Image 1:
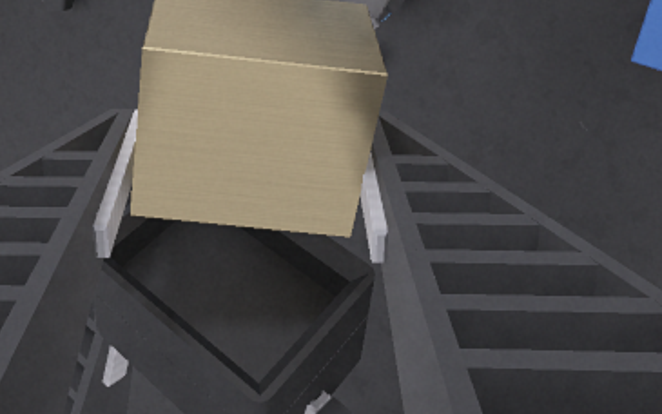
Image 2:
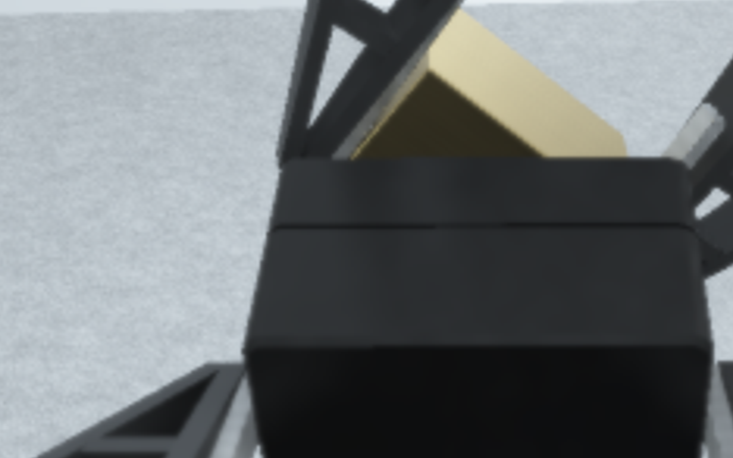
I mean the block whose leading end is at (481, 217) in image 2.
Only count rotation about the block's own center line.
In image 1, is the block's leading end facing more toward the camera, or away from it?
Away

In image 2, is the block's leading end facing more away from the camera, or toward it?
Toward

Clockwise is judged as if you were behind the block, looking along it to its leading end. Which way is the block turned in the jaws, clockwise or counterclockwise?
Counterclockwise

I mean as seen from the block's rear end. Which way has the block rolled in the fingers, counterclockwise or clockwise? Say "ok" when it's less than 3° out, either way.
ok
